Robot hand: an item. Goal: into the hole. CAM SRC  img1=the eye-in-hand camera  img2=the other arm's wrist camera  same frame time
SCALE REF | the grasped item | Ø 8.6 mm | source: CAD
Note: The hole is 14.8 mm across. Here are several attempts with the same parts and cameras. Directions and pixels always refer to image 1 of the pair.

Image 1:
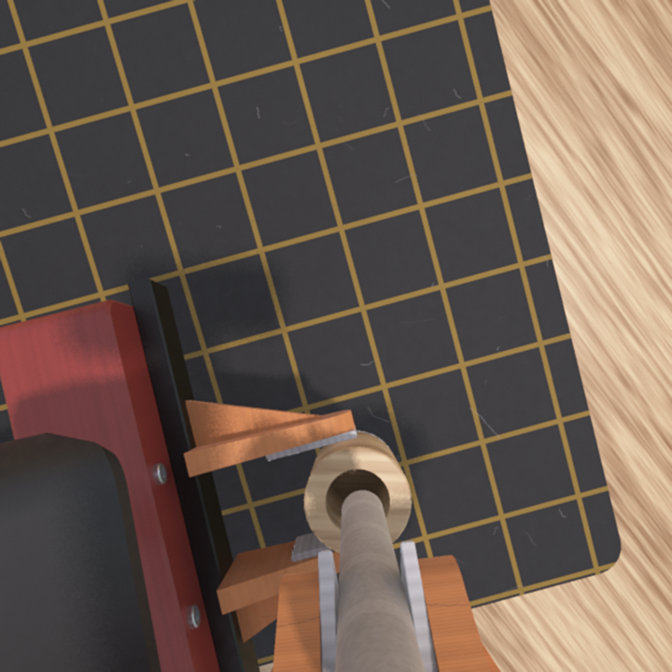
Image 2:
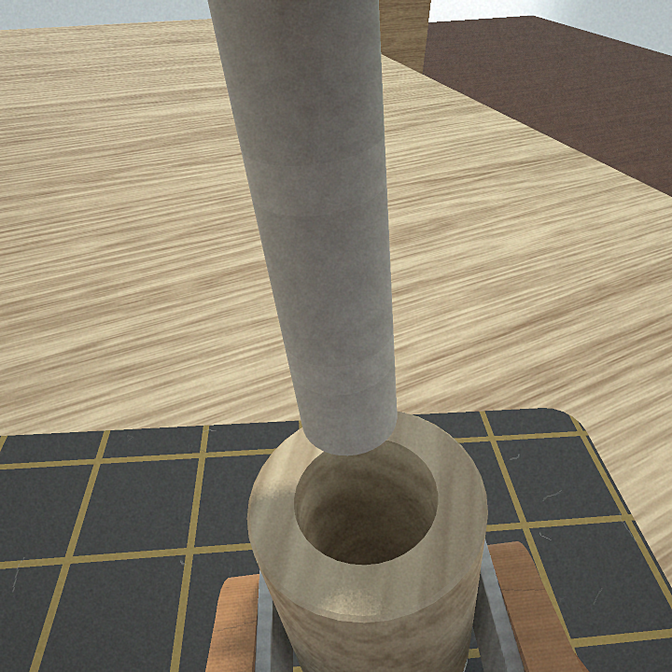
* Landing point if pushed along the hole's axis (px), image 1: (361, 498)

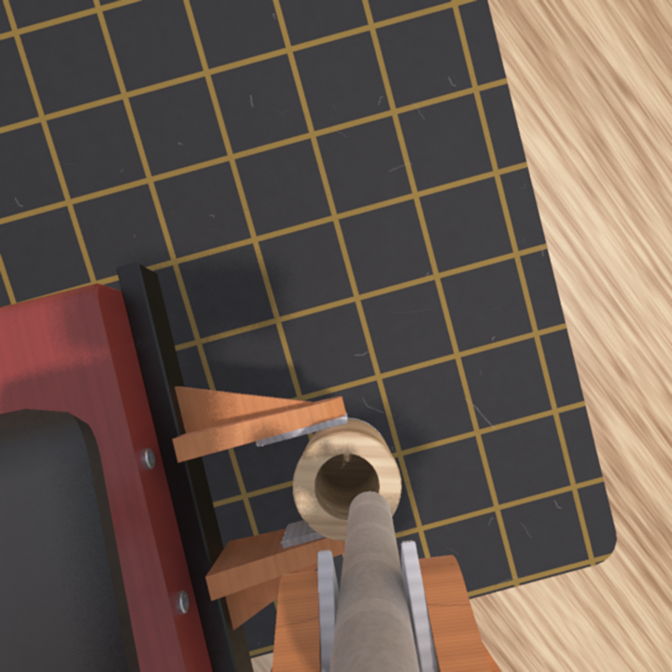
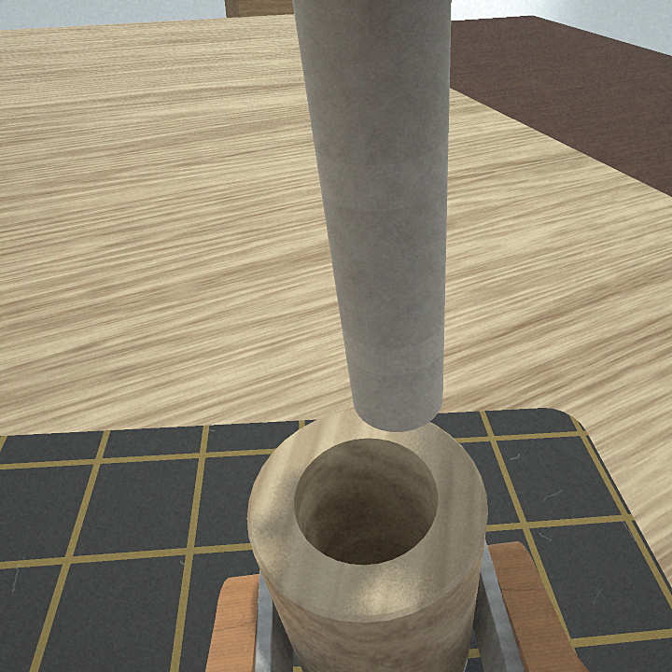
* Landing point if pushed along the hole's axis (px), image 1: (367, 500)
